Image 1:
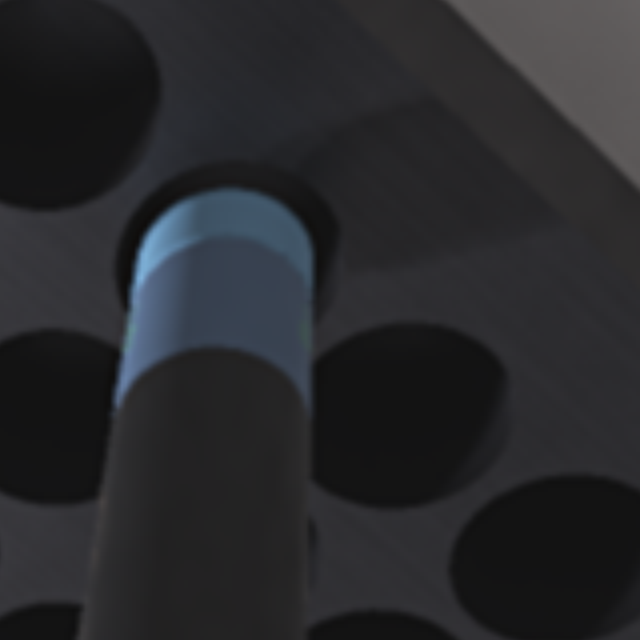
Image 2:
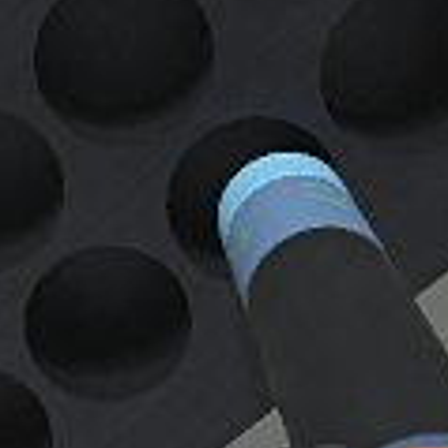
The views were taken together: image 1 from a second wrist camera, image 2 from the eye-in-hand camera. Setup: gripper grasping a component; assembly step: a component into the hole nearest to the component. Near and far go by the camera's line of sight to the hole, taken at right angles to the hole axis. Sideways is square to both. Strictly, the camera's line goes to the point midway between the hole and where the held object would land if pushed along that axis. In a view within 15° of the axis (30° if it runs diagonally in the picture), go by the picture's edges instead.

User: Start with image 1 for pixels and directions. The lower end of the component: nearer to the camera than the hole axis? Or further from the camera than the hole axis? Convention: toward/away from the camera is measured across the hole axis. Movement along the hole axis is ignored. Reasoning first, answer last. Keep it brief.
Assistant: Image 1: leading end at (224, 265), hole at (227, 266)
Image 2: leading end at (282, 214), hole at (253, 202)
Let g be the gap along the axis, d the offset away from image 1's camera, and s the offset to the right in image 1
s ≈ -0.4 mm
In image 1 it looks -0.1 mm out along the axis: 0.44 g + 0.9 d = -0.1
In image 2 it looks 3.2 mm out along the axis: 0.31 g - 0.46 d + 0.83 s = 3.2
Solving: g = 6.5 mm, d = -3.3 mm
Answer: nearer
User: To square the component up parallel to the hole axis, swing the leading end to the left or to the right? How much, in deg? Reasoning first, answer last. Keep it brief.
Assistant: Leading end at (224, 265)
50 mm back along its center line: (202, 514)
If it were straight, that would be at (203, 515)
The difference has a component of 1.4 px to the left
At about 11.41 px/mm, that's 1.4 / 11.41 = 0.1 mm
Its rear end leans asin(0.1 / 50) = 0° that way
Answer: 0 degrees
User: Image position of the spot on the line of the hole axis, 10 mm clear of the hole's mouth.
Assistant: (224, 308)
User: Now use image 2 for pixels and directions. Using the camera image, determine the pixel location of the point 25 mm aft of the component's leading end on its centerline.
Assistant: (309, 271)
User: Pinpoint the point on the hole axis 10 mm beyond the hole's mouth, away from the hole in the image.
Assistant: (262, 222)
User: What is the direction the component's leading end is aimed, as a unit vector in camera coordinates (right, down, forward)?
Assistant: [0.03, -0.42, 0.91]
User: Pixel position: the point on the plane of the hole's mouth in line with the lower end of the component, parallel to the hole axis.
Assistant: (276, 201)
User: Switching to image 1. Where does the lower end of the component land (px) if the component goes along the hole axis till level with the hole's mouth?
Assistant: (226, 239)
